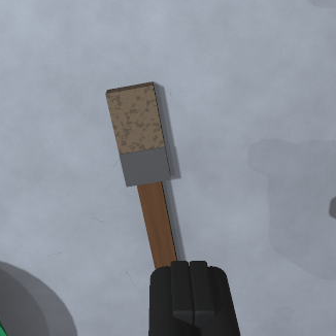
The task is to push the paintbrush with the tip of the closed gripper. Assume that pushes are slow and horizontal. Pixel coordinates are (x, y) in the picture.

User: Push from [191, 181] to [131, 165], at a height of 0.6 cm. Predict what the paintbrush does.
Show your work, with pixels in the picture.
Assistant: In the picture, it goes mostly left.
The center of mass is at [150, 185].
The push's line passes above the center of mass.
Pushing left, above the center of mass, turns it counterclockwise.
Answer: It slides, and turns counterclockwise by about 20° (seen from above).
